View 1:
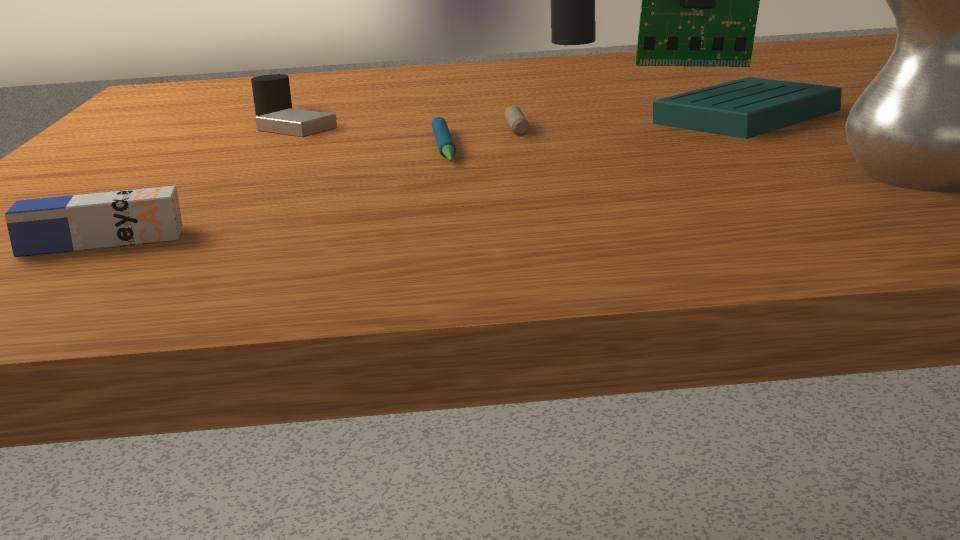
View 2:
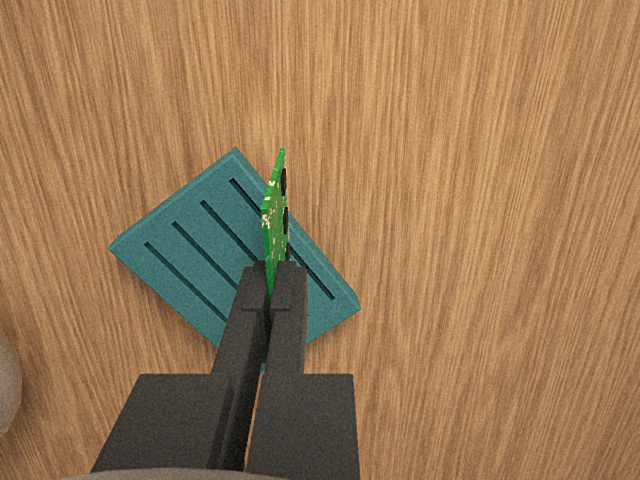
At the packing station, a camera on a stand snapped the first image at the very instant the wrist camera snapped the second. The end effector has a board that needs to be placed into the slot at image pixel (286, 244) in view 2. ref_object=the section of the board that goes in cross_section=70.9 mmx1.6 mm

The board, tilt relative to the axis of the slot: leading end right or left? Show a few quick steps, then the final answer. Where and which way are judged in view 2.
Leading end at (287, 237)
10 mm back along its center line: (285, 251)
If it were straight, that would be at (287, 249)
The difference has a component of 2.8 px left
At about 2.75 px/mm, that's 2.8 / 2.75 = 1.0 mm
Its tail end leans asin(1.0 / 10) = 6° that way, so its leading end points right
Final answer: right
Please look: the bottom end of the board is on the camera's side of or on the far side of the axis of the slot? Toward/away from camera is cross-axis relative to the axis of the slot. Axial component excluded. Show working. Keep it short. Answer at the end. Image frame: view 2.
View 2: leading end at (287, 237), slot at (286, 244)
View 1: leading end at (692, 66), slot at (708, 89)
Let g be the gap along the axis, d the offset away from view 2's camera, and s the offset to the right in view 2
s ≈ 0.6 mm
In view 2 it looks -2.5 mm out along the axis: 0.43 g + 0.9 d = -2.5
In view 1 it looks 14.3 mm out along the axis: 0.98 g + 0.05 d + 0.18 s = 14.3
Solving: g = 15.0 mm, d = -9.9 mm
Final answer: camera's side
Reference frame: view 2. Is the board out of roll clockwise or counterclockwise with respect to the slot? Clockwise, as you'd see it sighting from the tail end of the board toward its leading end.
clockwise
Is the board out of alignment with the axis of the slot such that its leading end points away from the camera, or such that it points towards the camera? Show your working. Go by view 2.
If it were straight, the board would be seen about 25° from end-on
It's seen about 30° from end-on
Its tail end leans 30 - 25 = 5° away from the camera, so its leading end points towards the camera
Final answer: towards
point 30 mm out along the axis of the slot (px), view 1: (709, 40)
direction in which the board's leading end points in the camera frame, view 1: [-0.04, 0.90, 0.43]
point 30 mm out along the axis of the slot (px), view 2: (287, 279)
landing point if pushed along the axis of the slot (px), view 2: (286, 222)
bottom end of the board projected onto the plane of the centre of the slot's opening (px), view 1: (692, 90)
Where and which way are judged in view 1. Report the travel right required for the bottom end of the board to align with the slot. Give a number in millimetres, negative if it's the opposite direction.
9.7
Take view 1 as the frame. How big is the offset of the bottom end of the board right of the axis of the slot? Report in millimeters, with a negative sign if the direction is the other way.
-9.7
